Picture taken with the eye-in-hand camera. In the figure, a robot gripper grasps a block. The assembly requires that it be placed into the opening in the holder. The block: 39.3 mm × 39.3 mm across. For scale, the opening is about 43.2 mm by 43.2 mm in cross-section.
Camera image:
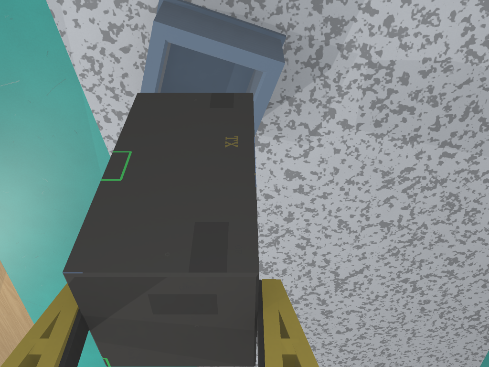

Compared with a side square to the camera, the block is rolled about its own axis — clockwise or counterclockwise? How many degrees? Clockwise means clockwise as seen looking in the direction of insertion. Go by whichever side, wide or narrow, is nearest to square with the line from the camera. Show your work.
Across its tip, its midline runs from (148, 139) to (250, 139)
Square to the camera, that would run from (147, 131) to (249, 147)
So it's rolled about 11° counterclockwise
Final answer: Counterclockwise, 11°
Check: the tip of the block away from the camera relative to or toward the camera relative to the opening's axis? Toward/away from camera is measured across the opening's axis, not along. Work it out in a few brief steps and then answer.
Tip at (199, 139), opening at (204, 100)
Gap along the axis ≈ 44.4 mm
Pushed straight in, it lands at (207, 84)
Its miss has a component of 16.8 px toward the camera
Scale that way ≈ 1.95 px/mm
Offset = 16.8 / 1.95 = 8.6 mm
Final answer: Toward
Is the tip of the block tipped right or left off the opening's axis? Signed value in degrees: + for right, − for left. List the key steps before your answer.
Tip at (199, 139)
50 mm back along its center line: (184, 241)
If it were straight, that would be at (184, 241)
The difference has a component of 0.0 px right
At about 3.62 px/mm, that's 0.0 / 3.62 = 0.0 mm
Its rear end leans asin(0.0 / 50) = 0° that way
Final answer: 0
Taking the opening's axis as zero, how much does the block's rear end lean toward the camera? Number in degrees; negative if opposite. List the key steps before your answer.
Tip at (199, 139)
50 mm back along its center line: (184, 241)
If it were straight, that would be at (184, 241)
The difference has a component of 0.0 px away from the camera
At about 2.39 px/mm, that's 0.0 / 2.39 = 0.0 mm
Its rear end leans asin(0.0 / 50) = 0° that way
Final answer: 0
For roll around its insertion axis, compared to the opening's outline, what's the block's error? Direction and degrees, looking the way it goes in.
Counterclockwise 18°
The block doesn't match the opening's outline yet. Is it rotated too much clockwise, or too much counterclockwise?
It's rotated too much counterclockwise.
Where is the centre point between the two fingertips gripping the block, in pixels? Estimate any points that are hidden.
(176, 287)
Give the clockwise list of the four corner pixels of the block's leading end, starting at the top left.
(140, 93), (251, 93), (250, 178), (155, 178)
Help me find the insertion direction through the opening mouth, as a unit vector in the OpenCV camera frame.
[0.00, -0.65, 0.76]
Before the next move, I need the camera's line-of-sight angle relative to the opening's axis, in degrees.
29°
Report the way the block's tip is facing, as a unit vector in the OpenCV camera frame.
[0.00, -0.65, 0.76]
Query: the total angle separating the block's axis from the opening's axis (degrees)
0°
